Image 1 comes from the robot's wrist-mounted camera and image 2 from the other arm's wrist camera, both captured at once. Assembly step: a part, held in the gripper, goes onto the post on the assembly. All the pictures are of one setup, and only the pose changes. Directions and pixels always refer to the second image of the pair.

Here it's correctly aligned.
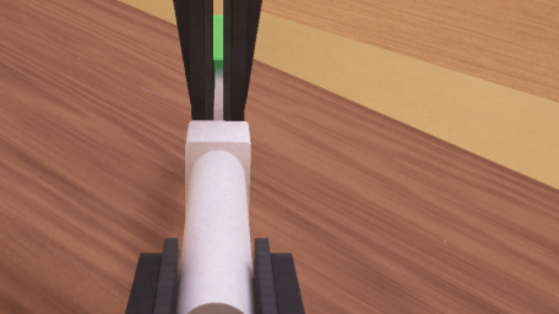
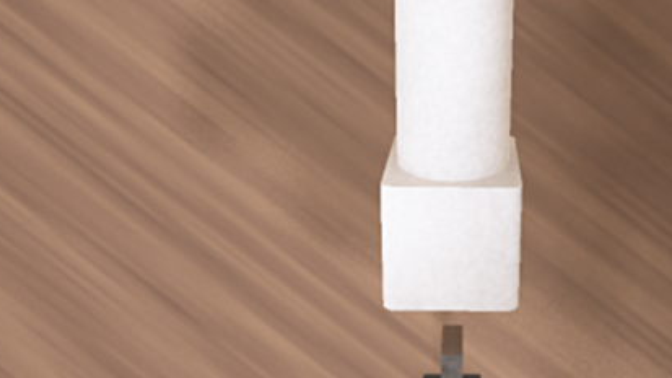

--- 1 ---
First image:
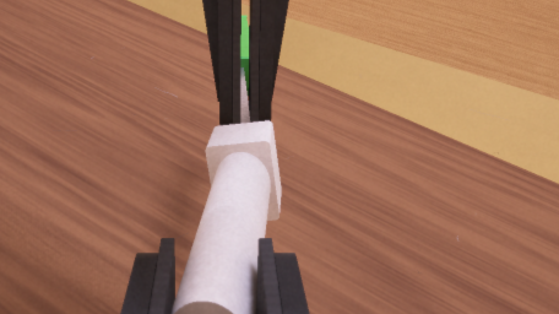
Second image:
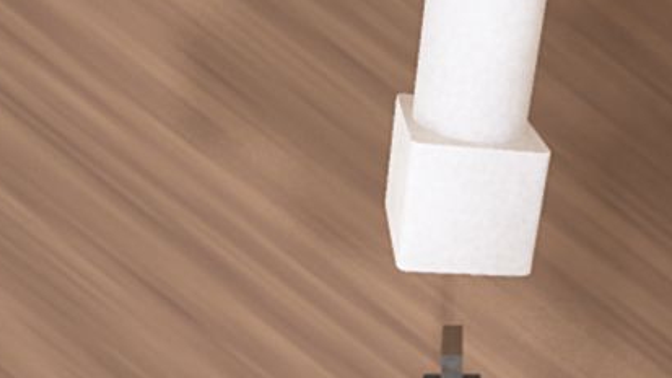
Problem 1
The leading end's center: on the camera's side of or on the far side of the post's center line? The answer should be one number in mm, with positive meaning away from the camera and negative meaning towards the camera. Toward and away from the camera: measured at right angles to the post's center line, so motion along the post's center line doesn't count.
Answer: 0.0

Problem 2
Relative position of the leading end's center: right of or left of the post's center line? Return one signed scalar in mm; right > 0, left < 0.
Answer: 0.0

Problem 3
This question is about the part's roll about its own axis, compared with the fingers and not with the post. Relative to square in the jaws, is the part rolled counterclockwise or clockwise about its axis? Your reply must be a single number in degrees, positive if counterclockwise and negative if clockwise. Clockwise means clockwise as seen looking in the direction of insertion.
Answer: 9

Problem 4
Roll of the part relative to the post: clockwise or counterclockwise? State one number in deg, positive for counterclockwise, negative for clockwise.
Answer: 9
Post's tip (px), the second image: [452, 339]

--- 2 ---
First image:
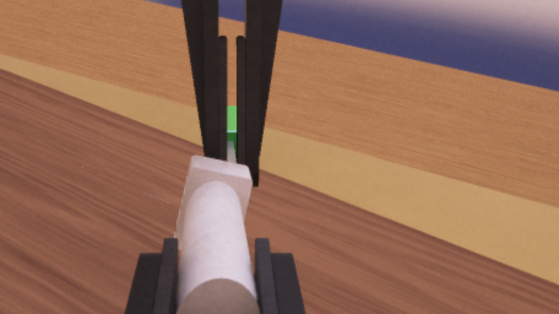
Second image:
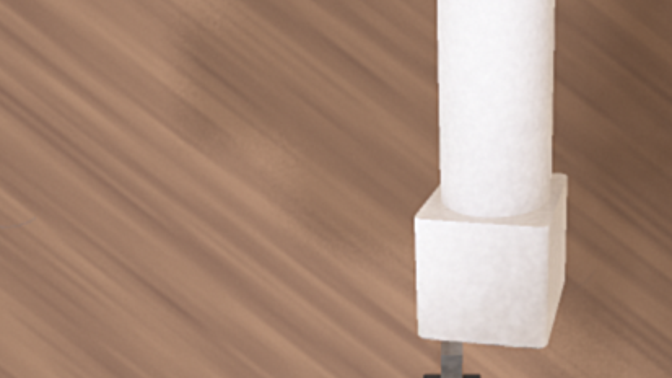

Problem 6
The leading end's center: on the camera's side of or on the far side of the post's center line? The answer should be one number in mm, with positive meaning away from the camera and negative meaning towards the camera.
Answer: 0.3

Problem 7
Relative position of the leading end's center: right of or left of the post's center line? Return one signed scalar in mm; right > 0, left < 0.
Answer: 5.0

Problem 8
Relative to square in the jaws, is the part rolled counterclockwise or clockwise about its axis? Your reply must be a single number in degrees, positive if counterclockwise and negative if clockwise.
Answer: -12

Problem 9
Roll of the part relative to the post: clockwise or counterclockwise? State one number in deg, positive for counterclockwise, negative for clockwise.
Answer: -12
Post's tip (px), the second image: [452, 339]

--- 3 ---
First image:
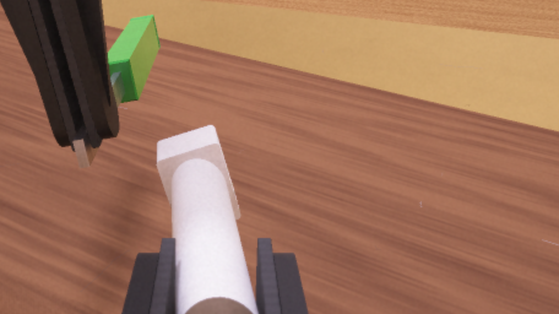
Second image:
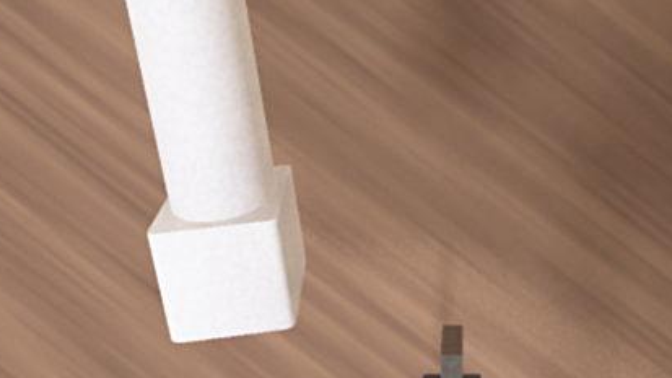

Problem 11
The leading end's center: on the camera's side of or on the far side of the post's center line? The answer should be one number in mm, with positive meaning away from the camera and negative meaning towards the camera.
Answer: 11.9

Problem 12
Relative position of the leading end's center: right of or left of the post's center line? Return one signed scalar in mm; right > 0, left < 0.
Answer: -24.2

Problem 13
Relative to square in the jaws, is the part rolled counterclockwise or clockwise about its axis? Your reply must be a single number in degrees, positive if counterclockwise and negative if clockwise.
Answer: 17

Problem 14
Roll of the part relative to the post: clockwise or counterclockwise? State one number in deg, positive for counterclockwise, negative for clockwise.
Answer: 6
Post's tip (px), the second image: [452, 339]
